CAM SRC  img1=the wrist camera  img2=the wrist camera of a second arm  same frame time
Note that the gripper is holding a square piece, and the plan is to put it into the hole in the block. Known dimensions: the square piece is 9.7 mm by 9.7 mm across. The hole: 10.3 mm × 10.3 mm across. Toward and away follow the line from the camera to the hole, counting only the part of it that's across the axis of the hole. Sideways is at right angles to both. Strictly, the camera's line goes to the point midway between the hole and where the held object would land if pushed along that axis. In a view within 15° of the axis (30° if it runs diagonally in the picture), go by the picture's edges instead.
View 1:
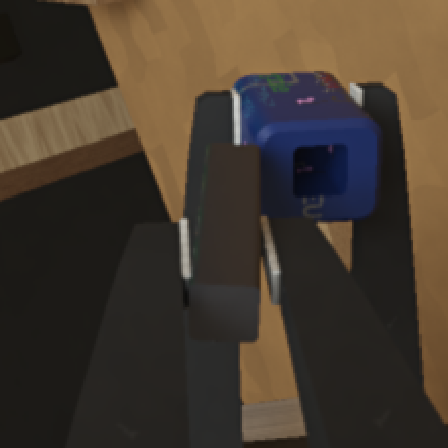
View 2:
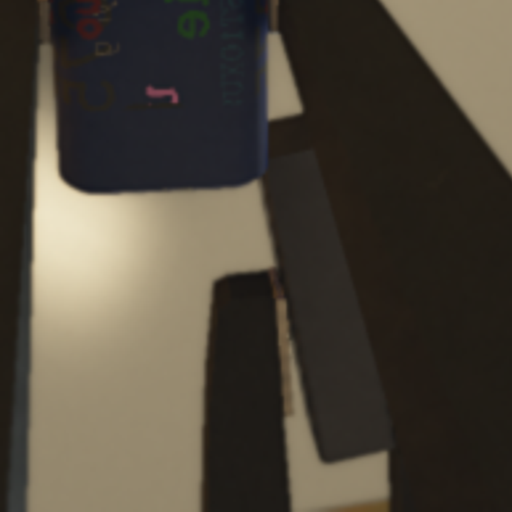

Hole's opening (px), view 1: (320, 170)
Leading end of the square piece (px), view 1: (232, 166)
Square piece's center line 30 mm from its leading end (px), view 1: (226, 269)
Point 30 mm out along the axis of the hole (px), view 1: (367, 247)
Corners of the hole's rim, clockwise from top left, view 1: (293, 146), (348, 143), (347, 195), (292, 198)
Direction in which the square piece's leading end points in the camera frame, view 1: [0.06, -0.42, 0.91]
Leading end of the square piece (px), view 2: (289, 134)
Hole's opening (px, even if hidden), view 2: (157, 140)
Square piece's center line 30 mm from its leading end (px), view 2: (335, 357)
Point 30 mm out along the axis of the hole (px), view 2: (162, 350)
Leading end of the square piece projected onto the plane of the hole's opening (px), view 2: (289, 121)
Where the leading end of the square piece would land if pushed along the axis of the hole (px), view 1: (231, 163)
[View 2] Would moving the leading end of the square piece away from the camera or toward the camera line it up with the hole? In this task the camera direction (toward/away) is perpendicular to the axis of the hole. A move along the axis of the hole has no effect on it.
Toward
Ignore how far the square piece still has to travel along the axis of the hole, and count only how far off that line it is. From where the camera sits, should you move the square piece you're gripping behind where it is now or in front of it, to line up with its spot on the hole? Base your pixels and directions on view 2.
In front
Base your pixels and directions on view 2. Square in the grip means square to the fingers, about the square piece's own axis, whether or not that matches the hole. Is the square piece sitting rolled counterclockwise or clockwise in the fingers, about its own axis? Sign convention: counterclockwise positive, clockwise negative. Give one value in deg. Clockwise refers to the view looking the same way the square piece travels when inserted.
-2
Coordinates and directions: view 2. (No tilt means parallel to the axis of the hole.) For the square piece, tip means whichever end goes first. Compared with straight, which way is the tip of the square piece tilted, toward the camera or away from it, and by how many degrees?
Away from the camera, 7°
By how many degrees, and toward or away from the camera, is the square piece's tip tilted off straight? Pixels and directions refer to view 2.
7 degrees, away from the camera.
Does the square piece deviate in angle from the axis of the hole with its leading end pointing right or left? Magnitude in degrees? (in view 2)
Left, 11 deg
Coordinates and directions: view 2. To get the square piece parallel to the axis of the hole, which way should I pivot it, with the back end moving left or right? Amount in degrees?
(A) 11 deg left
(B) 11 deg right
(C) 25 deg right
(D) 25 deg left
A
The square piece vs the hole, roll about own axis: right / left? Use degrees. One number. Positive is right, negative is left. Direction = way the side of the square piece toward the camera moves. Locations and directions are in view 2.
2
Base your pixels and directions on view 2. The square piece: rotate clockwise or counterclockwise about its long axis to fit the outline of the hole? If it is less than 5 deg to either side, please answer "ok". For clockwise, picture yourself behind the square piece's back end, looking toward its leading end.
ok
